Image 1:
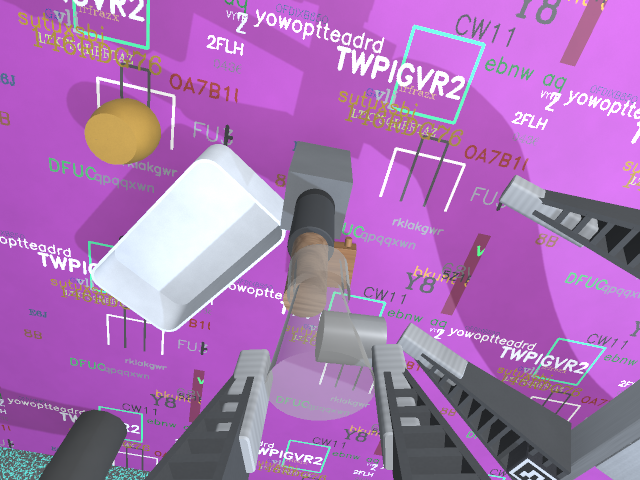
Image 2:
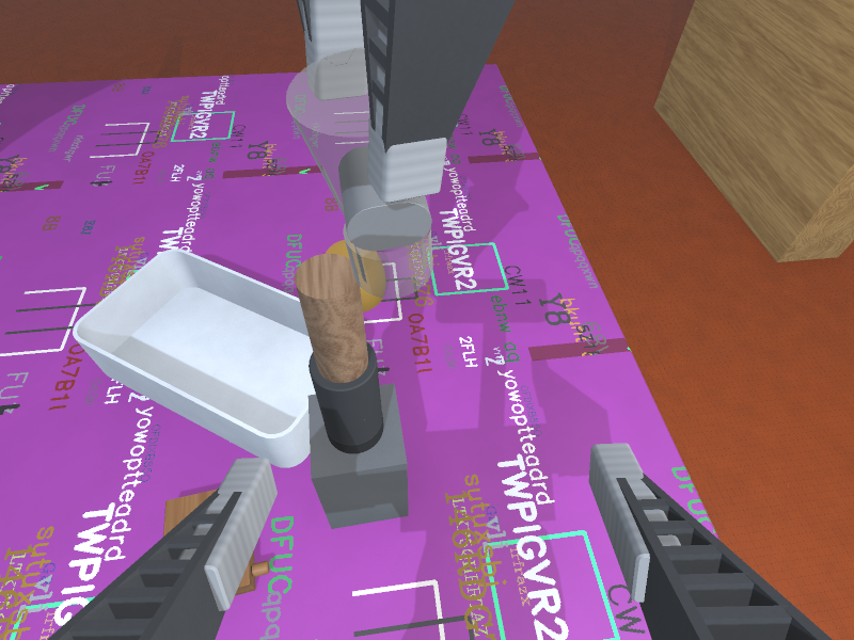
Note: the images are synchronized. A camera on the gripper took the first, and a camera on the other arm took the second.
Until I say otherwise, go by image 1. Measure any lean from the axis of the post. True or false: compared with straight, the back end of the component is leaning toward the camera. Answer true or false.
false
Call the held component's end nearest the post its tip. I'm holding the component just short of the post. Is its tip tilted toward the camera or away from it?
Toward the camera.
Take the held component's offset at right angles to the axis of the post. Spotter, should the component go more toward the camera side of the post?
No
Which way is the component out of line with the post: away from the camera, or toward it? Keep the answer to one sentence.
It is out of line toward the camera.
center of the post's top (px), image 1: (304, 300)
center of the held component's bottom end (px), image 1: (318, 267)
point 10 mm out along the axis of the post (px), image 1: (303, 314)
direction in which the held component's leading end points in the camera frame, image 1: [-0.01, -0.57, 0.82]
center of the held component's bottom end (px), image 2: (393, 267)
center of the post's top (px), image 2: (326, 275)
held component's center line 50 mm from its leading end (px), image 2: (372, 133)
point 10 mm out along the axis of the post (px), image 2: (322, 253)
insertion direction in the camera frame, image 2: [-0.02, 0.63, 0.78]
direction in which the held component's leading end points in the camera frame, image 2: [0.05, 0.56, 0.82]
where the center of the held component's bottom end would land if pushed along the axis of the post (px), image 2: (393, 274)
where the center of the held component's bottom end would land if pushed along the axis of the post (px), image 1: (318, 263)
